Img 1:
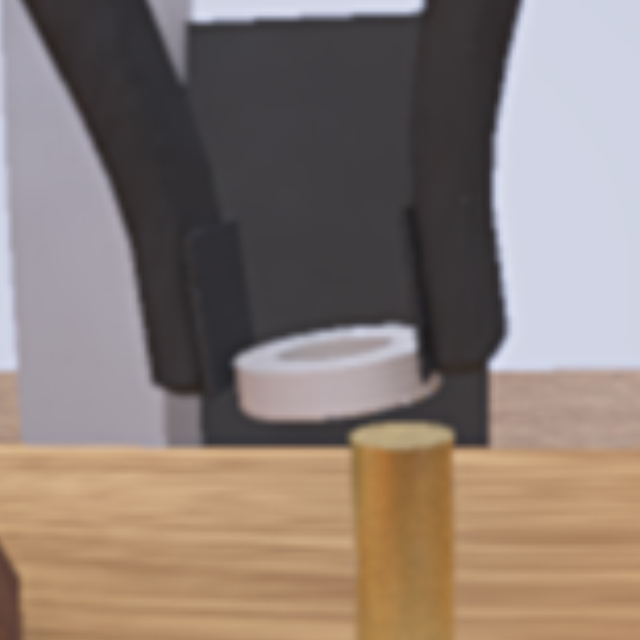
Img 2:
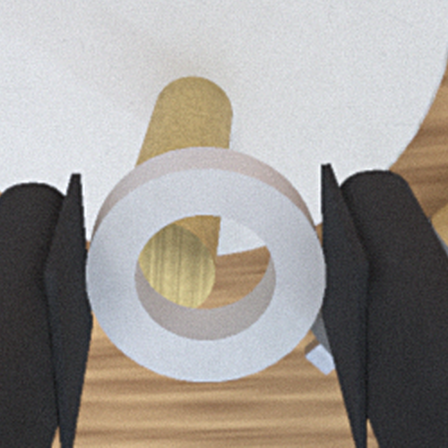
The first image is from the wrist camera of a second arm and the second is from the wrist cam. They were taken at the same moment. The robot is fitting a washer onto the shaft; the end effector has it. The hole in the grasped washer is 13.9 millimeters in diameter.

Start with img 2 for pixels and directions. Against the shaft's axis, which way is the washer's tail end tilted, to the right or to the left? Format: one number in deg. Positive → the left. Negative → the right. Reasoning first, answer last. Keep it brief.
Leading end at (203, 250)
10 mm back along its center line: (206, 304)
If it were straight, that would be at (195, 308)
The difference has a component of 9.6 px to the right
At about 10.73 px/mm, that's 9.6 / 10.73 = 0.9 mm
Its tail end leans asin(0.9 / 10) = 5° that way, so its leading end points to the left
Answer: -5
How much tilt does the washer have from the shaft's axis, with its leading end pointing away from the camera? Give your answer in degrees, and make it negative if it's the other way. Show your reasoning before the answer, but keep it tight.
If it were straight, the washer would be seen about 32° from end-on
It's seen about 30° from end-on
Its tail end leans 32 - 30 = 2° nearer to the camera, so its leading end points further from the camera
Answer: 2
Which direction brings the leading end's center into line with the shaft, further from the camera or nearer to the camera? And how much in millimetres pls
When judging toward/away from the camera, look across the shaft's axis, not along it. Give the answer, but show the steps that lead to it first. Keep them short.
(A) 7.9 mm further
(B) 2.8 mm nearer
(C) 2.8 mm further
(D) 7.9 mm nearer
Img 2: leading end at (203, 250), shaft at (159, 270)
Img 1: leading end at (341, 394), shaft at (401, 435)
Let g be the gap along the axis, d the offset away from img 2's camera, and s the offset to the right in img 2
s ≈ 4.4 mm
In img 2 it looks -3.0 mm out along the axis: 0.56 g + 0.83 d - 0.03 s = -3.0
In img 1 it looks 5.0 mm out along the axis: 0.97 g + 0.22 d + 0.09 s = 5.0
Solving: g = 6.5 mm, d = -7.9 mm
Answer: A
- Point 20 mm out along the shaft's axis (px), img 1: (398, 273)
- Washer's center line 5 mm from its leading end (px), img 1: (335, 352)
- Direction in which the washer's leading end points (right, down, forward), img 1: [0.13, 0.98, 0.14]
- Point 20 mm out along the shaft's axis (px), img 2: (133, 390)
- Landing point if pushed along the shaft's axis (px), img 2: (208, 218)
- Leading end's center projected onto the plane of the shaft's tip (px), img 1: (342, 447)
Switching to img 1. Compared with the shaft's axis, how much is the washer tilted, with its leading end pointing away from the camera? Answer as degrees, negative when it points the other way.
1
